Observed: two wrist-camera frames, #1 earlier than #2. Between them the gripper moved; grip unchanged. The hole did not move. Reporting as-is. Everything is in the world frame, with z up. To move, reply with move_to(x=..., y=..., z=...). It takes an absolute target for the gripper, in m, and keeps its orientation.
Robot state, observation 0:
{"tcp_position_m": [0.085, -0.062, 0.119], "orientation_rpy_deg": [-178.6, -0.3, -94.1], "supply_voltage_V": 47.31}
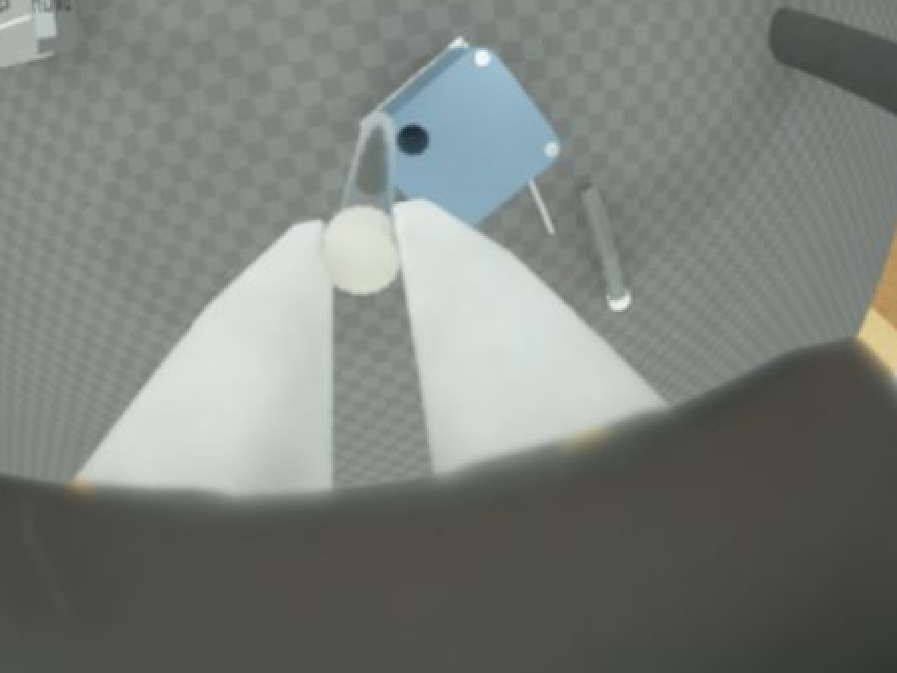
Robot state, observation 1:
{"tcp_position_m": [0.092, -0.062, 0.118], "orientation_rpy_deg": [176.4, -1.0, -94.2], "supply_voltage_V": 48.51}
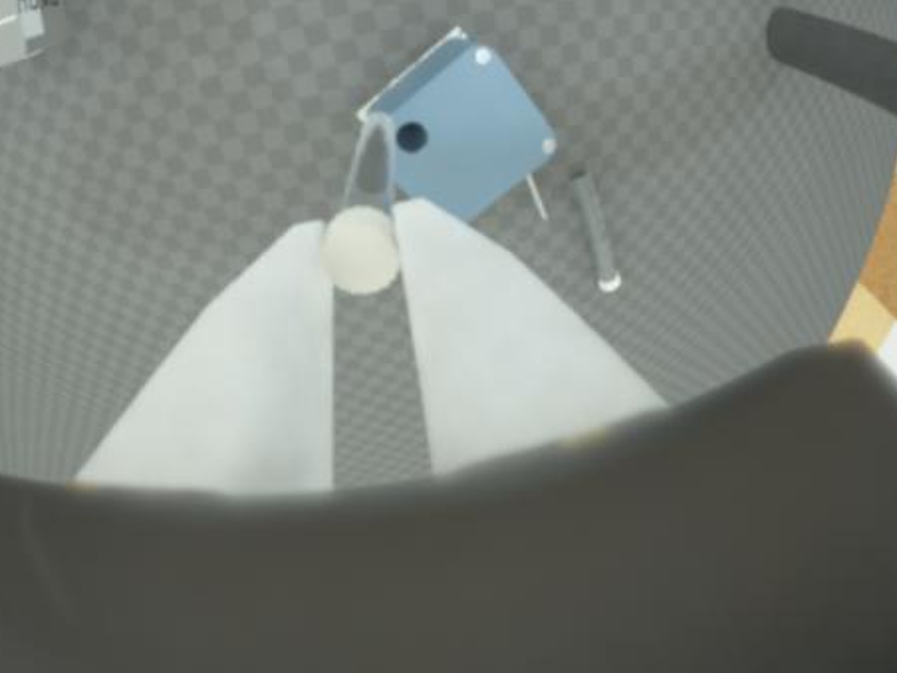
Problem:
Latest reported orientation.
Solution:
[176.4, -1.0, -94.2]

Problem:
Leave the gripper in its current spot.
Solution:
move_to(x=0.092, y=-0.062, z=0.118)

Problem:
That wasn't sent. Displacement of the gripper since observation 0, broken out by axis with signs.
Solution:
[0.007, 0.000, -0.001]

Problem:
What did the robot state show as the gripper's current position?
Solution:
[0.092, -0.062, 0.118]
